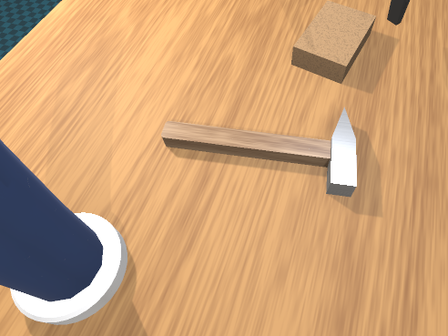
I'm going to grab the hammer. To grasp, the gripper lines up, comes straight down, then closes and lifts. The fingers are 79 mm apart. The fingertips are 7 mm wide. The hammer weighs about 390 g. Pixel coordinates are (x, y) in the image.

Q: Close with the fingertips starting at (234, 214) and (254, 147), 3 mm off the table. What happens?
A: A finger hits the hammer on the way in.
